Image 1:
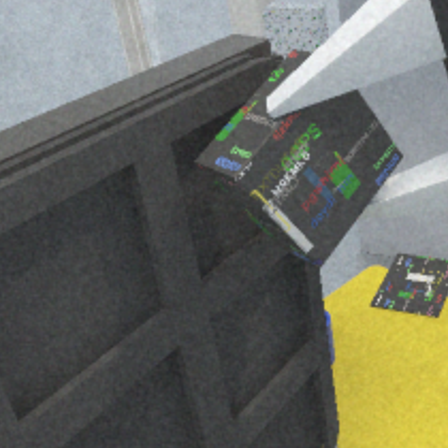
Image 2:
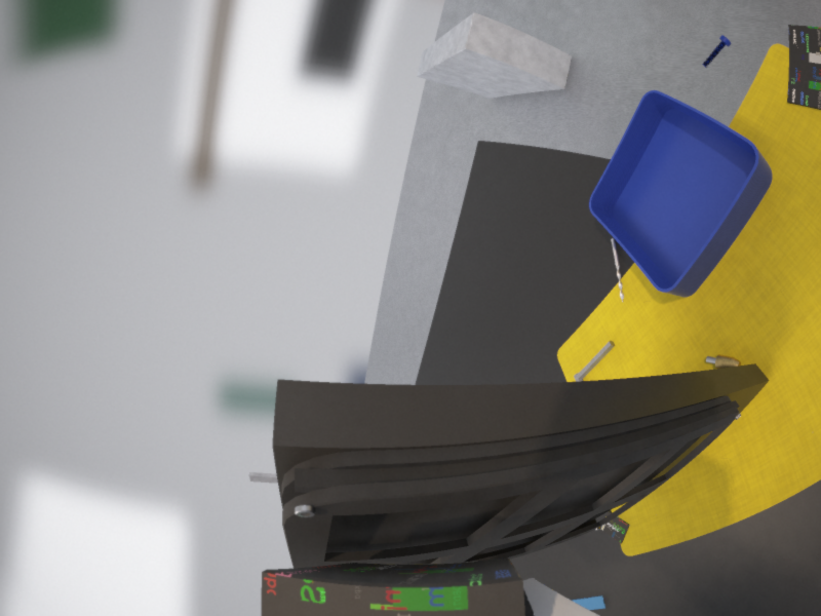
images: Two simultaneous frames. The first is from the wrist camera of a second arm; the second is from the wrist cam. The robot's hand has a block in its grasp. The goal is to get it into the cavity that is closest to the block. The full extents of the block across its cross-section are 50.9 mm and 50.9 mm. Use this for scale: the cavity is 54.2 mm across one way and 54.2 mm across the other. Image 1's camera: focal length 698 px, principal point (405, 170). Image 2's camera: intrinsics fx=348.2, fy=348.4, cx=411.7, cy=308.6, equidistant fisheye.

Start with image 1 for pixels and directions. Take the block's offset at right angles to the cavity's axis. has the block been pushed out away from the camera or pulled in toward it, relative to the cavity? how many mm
pushed out away from the camera, 5.1 mm

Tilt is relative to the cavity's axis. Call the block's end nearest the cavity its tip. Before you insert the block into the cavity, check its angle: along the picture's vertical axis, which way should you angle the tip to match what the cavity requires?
Down

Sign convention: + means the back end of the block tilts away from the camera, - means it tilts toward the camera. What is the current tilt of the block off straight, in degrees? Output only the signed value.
-16

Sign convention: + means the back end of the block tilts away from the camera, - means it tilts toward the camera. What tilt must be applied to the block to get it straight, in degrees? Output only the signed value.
+16

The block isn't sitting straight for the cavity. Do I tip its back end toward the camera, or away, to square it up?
Away

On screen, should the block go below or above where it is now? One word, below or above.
below

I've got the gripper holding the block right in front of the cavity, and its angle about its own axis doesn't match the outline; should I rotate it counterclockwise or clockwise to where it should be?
Rotate it 28° clockwise.

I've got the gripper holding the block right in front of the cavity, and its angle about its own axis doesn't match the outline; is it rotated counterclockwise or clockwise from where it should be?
It's rotated 28° counterclockwise from where it should be.

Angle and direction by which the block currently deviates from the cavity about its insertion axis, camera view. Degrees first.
28° counterclockwise
